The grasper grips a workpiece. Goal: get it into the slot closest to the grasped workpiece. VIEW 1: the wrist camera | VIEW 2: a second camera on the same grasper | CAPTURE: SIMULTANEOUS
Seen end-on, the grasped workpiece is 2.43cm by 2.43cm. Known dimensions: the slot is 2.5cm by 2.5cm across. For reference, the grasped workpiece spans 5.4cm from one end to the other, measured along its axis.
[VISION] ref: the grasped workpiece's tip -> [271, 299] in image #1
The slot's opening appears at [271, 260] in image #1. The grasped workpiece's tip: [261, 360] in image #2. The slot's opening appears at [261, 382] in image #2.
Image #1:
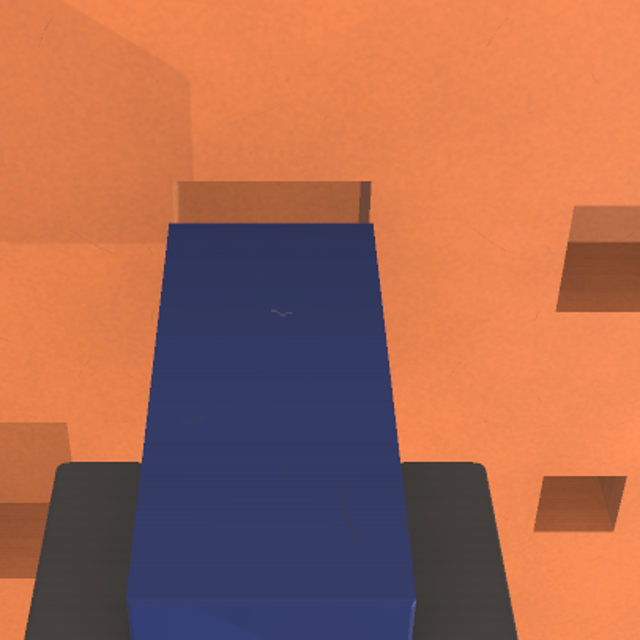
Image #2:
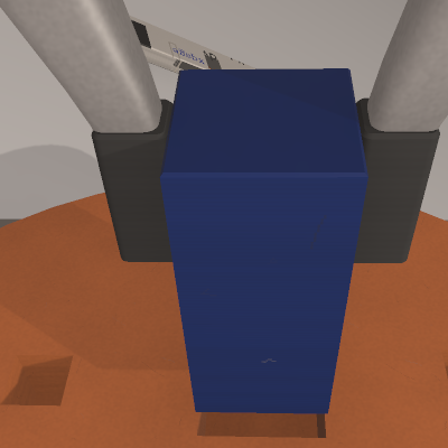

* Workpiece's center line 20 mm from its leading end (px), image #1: [271, 414]
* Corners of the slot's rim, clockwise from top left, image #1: [170, 181], [371, 181], [362, 333], [179, 333]
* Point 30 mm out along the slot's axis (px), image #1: [271, 427]
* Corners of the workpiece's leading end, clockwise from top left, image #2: [204, 312], [320, 312], [327, 415], [195, 413]
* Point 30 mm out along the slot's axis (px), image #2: [262, 284]
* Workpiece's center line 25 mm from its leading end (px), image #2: [262, 272]
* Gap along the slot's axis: 8.0 mm
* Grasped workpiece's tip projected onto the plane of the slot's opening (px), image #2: [261, 382]
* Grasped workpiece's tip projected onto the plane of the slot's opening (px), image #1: [271, 260]

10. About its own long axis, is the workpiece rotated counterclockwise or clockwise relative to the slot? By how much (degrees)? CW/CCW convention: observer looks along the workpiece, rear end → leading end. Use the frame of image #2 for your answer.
0°
